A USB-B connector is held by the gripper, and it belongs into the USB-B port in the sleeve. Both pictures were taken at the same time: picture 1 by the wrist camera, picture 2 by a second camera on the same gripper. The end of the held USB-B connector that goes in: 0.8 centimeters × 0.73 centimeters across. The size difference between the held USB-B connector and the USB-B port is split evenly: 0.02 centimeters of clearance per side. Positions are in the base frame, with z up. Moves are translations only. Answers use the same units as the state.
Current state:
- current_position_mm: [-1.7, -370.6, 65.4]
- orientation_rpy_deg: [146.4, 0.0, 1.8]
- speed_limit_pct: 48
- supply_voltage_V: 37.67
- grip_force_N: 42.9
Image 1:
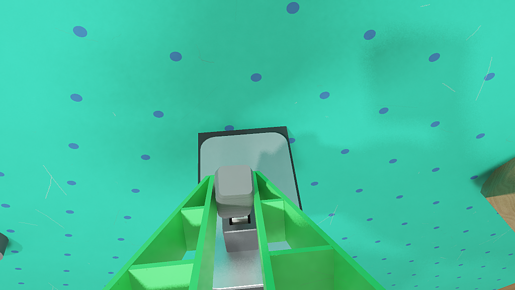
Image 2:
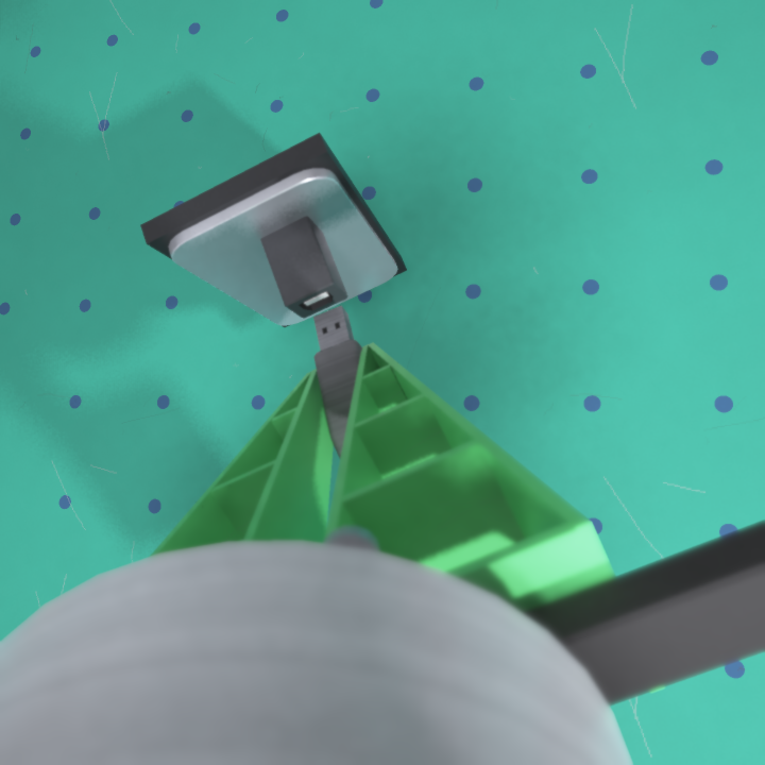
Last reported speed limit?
48%

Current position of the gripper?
[-1.7, -370.6, 65.4]
